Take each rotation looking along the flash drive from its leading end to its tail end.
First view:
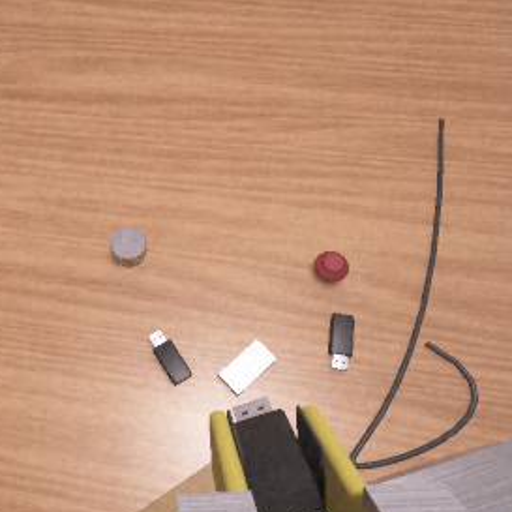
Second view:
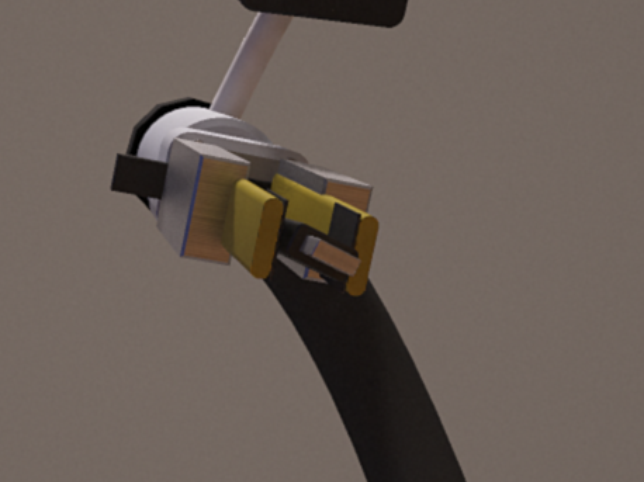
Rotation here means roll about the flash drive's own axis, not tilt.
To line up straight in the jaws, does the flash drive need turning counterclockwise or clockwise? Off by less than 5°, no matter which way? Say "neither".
counterclockwise
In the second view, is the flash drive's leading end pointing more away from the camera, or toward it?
toward
